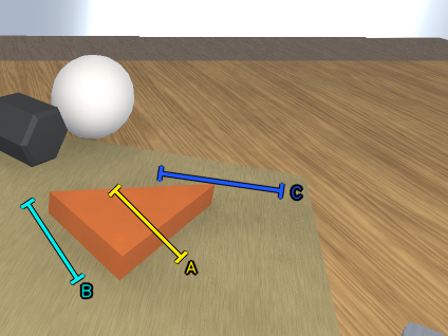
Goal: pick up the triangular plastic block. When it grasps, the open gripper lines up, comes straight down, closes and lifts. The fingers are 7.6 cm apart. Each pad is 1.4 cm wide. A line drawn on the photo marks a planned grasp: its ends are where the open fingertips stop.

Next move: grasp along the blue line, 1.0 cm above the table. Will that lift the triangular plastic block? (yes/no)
no
